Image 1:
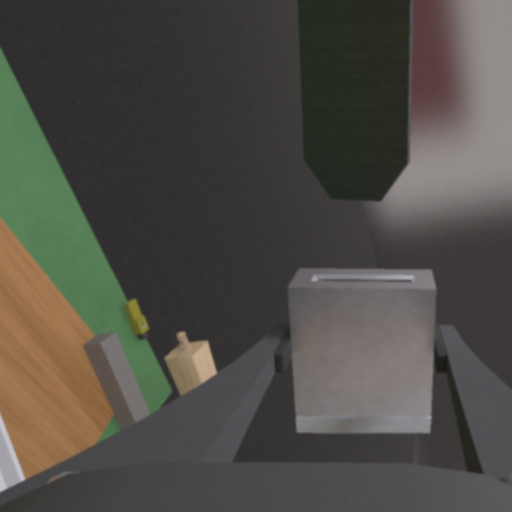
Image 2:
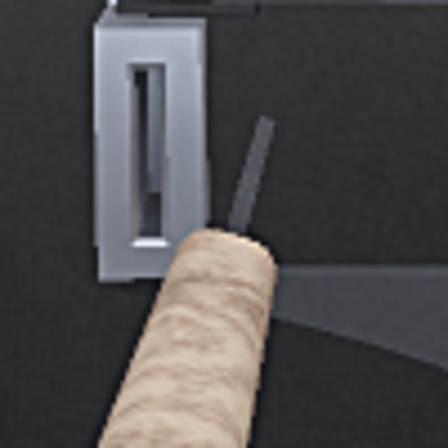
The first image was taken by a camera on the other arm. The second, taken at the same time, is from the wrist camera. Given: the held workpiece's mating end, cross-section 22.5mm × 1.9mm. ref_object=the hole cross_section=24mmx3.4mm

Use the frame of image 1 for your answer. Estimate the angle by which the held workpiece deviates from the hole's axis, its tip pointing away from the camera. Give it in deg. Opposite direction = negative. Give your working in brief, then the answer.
If it were straight, the held workpiece would be seen about 80° from end-on
It's seen about 83° from end-on
Its tail end leans 83 - 80 = 3° further from the camera, so its tip points nearer to the camera
Answer: -3
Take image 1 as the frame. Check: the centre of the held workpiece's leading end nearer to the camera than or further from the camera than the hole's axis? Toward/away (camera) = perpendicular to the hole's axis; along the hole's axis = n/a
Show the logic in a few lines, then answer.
Tip at x=356, y=200, hole at x=363, y=278
Gap along the axis ≈ 22.1 mm
Pushed straight in, it lands at x=357, y=298
Its miss has a component of 19.7 px nearer to the camera
Scale that way ≈ 1.47 px/mm
Offset = 19.7 / 1.47 = 13.4 mm
Answer: nearer
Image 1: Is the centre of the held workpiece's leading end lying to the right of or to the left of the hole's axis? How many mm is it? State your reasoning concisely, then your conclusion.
Tip at x=356, y=200, hole at x=363, y=278
Gap along the axis ≈ 22.1 mm
Pushed straight in, it lands at x=357, y=298
Its miss has a component of 6.7 px to the left
Scale that way ≈ 4.22 px/mm
Offset = 6.7 / 4.22 = 1.6 mm
Answer: 1.6 mm left
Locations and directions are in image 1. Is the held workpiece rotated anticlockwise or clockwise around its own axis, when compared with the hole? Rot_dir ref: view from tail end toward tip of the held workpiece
clockwise
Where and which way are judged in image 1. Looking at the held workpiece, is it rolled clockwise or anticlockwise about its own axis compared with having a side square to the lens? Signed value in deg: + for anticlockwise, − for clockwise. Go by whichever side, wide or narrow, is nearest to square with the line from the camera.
-20
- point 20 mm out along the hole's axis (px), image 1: x=363, y=198
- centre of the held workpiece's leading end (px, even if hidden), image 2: x=246, y=191
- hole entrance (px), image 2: x=148, y=155
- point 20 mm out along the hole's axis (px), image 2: x=140, y=183
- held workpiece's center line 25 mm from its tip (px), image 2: x=234, y=234
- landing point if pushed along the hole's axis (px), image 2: x=246, y=160
